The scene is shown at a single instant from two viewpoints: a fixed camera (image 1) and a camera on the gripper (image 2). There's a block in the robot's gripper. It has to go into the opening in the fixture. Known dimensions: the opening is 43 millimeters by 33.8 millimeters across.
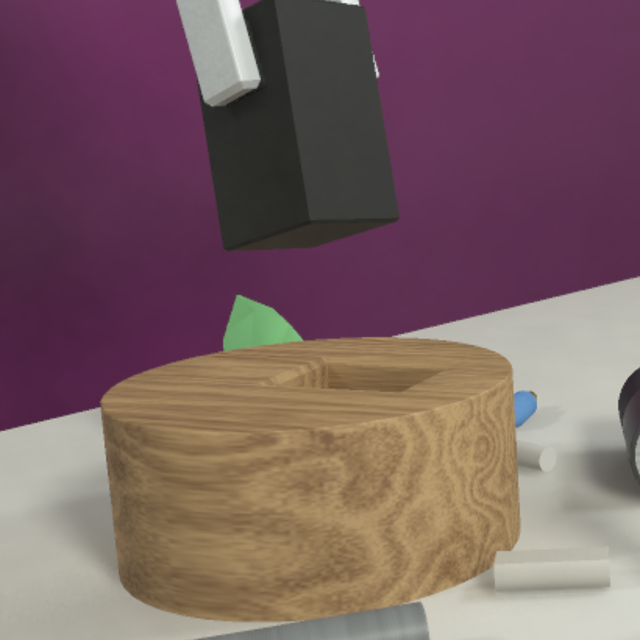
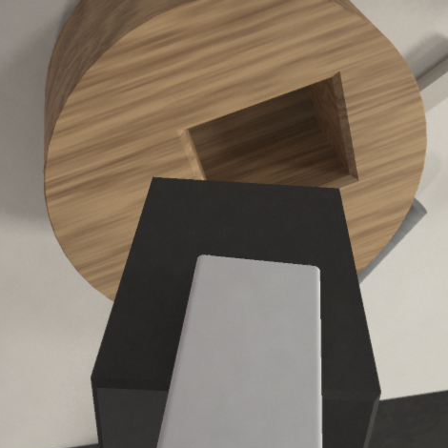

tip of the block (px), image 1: (311, 236)
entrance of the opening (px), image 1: (360, 373)
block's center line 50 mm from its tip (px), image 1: (285, 71)
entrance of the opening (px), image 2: (274, 157)
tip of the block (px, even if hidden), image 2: (242, 242)
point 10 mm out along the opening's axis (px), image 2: (282, 175)
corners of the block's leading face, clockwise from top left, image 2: (157, 179), (334, 189), (318, 297), (161, 289)
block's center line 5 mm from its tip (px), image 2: (242, 253)
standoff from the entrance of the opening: 39 mm
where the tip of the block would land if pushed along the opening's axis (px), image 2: (213, 158)
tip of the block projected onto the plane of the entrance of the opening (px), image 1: (322, 365)
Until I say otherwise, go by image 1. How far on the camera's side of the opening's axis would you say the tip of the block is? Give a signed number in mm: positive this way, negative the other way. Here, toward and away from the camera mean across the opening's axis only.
-14
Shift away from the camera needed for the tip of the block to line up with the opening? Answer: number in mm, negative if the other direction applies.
-14
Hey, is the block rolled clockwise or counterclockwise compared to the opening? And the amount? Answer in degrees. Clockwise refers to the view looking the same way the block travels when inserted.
clockwise, 19°
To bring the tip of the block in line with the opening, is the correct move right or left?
right
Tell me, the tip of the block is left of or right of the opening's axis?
left
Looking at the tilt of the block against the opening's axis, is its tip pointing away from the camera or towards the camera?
towards
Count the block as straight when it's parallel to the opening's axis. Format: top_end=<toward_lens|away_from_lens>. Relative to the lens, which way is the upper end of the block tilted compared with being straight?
top_end=away_from_lens
